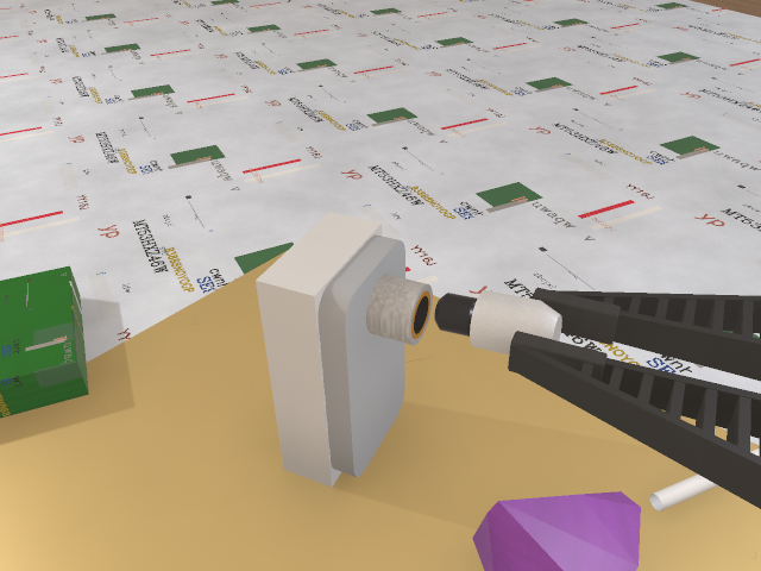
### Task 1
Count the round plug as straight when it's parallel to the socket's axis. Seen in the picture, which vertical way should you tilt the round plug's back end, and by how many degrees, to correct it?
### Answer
Down, 2.8°

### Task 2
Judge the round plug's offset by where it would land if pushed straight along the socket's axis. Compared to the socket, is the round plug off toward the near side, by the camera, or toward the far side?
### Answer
Toward the far side, 3.8 mm.

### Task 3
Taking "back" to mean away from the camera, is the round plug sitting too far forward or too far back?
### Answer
too far back

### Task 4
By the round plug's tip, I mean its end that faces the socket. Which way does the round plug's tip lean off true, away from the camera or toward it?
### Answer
Away

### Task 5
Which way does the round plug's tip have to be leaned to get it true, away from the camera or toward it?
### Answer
Toward

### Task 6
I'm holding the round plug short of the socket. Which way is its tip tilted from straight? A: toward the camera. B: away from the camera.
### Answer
B

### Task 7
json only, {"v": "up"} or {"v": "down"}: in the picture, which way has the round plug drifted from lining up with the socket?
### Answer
{"v": "up"}
